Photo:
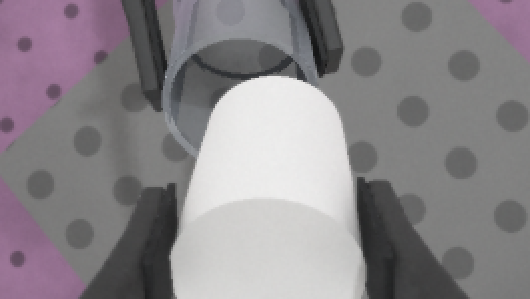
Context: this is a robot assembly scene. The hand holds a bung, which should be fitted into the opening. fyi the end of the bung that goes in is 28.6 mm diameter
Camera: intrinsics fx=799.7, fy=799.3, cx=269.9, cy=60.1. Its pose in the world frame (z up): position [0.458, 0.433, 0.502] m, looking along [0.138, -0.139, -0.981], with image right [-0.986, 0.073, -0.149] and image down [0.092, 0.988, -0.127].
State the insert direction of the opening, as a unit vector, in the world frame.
[0.10, -0.56, -0.82]
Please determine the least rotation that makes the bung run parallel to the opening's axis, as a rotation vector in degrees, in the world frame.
[3, -3, 2]
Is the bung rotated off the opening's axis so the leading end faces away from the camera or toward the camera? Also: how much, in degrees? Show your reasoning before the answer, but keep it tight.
If it were straight, the bung would be seen about 31° from end-on
It's seen about 35° from end-on
Its rear end leans 35 - 31 = 4° away from the camera, so its leading end points toward the camera
So: Toward, 4°
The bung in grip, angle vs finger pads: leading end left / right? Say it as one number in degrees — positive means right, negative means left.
4
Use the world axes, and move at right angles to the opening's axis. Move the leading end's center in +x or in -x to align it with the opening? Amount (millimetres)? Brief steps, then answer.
Move right ≈ -6.8 mm, along [-0.98, 0.06, -0.16]
Move away from the camera ≈ -0.7 mm, along [0.14, 0.83, -0.54]
x: -6.8 × -0.98 + -0.7 × 0.14 = 6.6 mm
So: +x, 6.6 mm
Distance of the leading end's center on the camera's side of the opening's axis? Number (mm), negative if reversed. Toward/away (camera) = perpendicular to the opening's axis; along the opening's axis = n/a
-0.7
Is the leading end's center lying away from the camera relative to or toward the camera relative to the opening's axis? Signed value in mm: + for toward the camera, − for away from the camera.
-0.7
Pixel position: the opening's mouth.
[240, 103]
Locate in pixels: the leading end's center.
[275, 134]
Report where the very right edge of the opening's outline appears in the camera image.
[311, 102]
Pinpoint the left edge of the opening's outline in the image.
[169, 104]
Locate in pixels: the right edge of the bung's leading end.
[342, 135]
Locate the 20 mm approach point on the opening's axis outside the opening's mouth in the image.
[239, 156]
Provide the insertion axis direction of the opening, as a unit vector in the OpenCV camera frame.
[-0.02, -0.44, 0.90]
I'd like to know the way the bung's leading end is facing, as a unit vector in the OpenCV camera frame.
[0.04, -0.49, 0.87]
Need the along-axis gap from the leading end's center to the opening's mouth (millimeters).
11.2 mm
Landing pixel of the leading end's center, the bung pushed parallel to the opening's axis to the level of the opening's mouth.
[273, 106]
